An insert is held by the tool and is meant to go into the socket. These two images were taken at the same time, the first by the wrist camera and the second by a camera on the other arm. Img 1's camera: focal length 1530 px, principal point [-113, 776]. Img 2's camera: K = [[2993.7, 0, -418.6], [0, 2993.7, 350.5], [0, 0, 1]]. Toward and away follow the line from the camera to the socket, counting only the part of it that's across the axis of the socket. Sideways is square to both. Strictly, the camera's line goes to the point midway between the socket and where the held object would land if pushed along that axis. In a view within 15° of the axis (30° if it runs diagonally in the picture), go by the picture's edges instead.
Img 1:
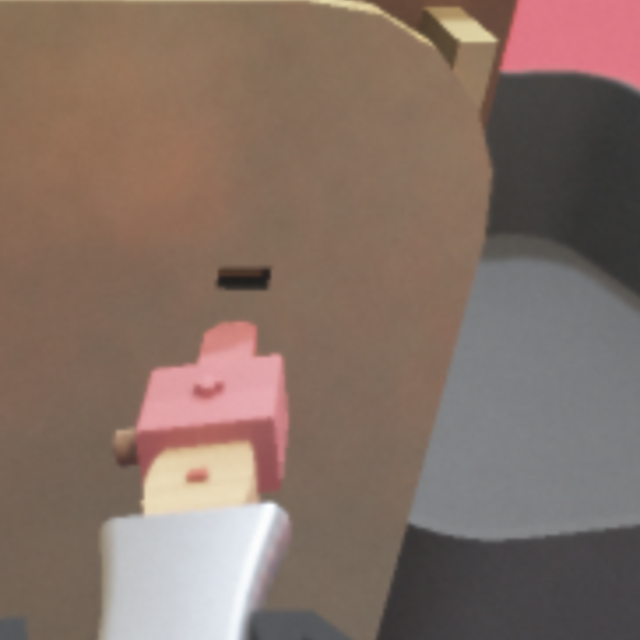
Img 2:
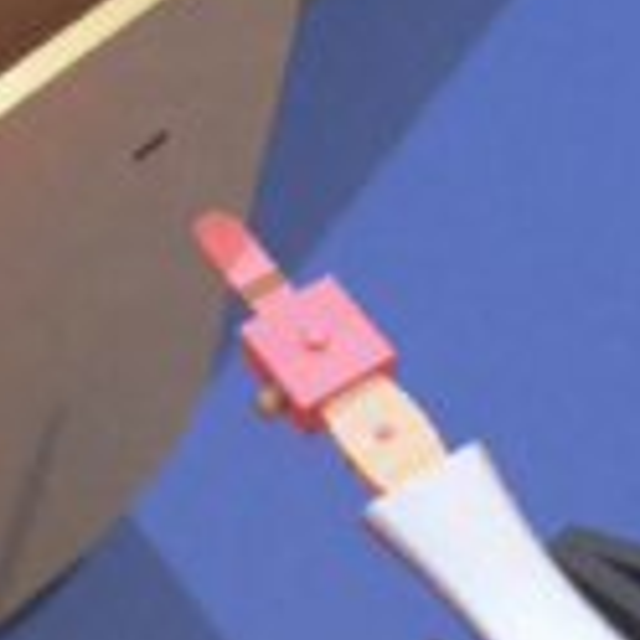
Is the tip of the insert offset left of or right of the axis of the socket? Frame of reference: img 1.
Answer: left
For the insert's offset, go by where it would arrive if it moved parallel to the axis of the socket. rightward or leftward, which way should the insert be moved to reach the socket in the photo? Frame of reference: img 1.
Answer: rightward
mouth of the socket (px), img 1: [243, 278]
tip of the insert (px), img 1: [233, 326]
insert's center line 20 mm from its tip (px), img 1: [210, 445]
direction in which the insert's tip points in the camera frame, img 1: [0.24, -0.64, 0.73]
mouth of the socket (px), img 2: [150, 147]
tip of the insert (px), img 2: [205, 218]
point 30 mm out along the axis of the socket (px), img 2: [411, 339]
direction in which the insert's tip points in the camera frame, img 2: [-0.44, -0.71, 0.55]
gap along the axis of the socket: 8.8 mm
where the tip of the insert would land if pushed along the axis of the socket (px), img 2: [131, 163]
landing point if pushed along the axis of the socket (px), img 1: [212, 281]
